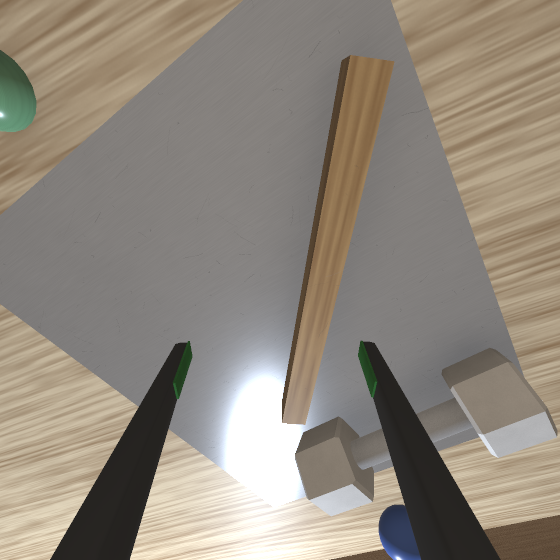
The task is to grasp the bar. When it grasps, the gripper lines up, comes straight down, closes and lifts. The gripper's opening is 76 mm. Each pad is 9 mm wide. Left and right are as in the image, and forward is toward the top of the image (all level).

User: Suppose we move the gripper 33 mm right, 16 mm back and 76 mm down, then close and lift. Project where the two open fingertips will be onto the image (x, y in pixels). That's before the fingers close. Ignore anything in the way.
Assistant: (268, 289) and (378, 289)

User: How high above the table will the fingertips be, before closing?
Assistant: 12 mm

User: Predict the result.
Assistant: It's held firmly, and lifts cleanly.
